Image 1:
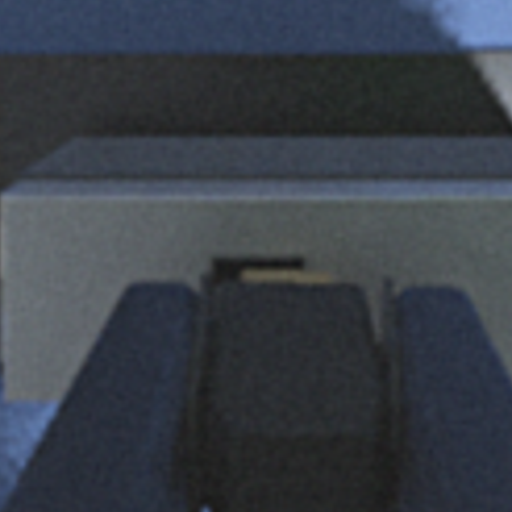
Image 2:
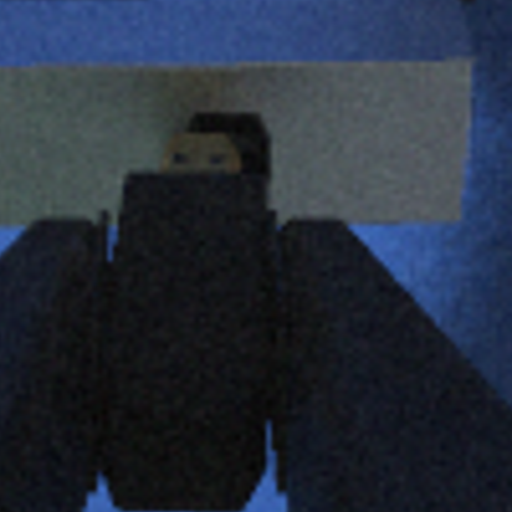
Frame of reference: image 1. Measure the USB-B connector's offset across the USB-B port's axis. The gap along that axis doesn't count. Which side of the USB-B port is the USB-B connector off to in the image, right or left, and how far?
Right, 2.6 mm

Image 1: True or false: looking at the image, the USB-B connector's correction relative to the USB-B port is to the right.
False

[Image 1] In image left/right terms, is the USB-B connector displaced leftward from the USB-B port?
No

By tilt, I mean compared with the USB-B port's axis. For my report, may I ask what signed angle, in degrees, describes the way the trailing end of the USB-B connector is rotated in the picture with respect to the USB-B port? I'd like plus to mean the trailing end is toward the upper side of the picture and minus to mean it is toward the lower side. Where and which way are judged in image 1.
-7°

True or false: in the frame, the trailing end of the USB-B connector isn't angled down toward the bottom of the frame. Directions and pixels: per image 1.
False

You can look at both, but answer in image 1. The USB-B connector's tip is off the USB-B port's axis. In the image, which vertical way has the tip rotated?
Up
